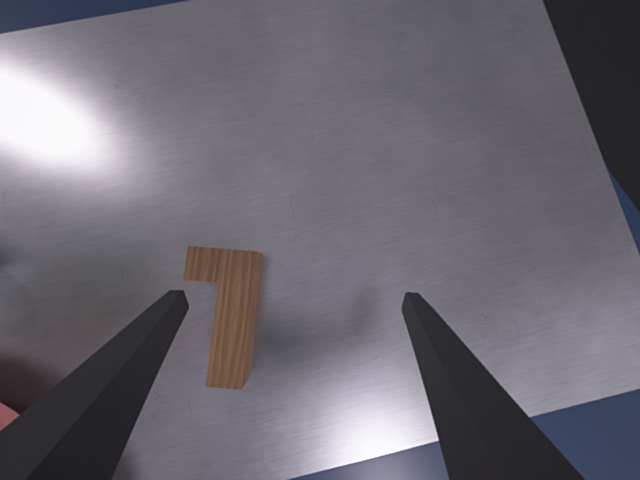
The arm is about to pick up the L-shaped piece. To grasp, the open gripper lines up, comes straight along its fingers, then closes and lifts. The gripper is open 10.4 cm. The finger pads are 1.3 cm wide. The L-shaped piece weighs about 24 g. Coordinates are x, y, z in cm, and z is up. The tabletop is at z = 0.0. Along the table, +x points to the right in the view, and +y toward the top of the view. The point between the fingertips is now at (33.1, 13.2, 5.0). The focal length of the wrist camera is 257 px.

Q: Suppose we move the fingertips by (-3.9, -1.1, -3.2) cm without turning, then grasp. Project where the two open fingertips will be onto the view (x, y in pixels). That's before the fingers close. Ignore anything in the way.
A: (145, 311) and (320, 312)

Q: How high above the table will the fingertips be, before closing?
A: 1.9 cm

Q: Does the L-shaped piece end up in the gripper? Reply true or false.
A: true
